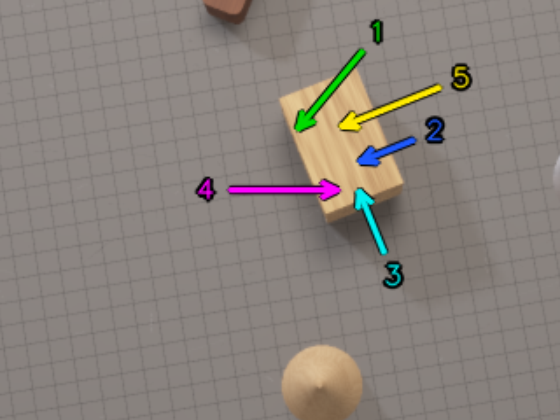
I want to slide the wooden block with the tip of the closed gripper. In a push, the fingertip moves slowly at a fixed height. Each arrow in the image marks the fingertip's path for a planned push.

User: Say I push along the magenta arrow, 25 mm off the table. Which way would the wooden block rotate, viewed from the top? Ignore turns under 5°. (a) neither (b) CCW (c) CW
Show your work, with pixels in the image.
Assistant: The push goes from (230, 189) to (336, 190).
In the image, it goes mostly right.
The center of mass is at (341, 147).
The push's line passes below the center of mass.
Pushing right, below the center of mass, turns it counterclockwise.
Answer: b
